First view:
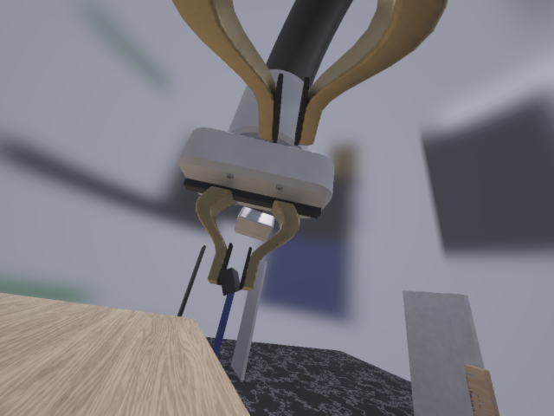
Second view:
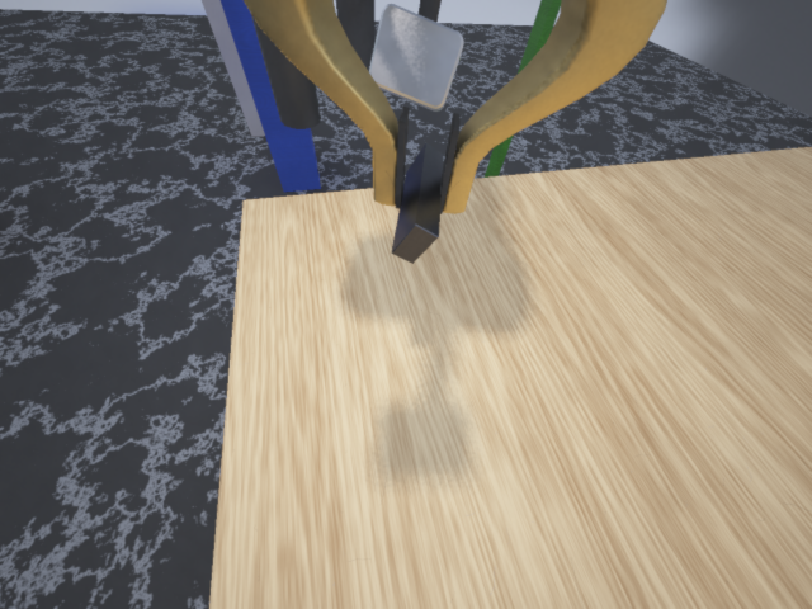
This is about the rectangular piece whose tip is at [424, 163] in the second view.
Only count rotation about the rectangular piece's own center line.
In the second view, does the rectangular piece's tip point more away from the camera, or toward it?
away

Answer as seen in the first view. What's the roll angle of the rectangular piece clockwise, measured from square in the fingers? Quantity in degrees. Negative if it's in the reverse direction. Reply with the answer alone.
-27

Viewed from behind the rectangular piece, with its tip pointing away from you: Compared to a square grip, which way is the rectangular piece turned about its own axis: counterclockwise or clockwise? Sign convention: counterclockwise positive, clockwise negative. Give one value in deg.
-27

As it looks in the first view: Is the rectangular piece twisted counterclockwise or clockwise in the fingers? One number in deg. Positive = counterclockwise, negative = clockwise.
+27
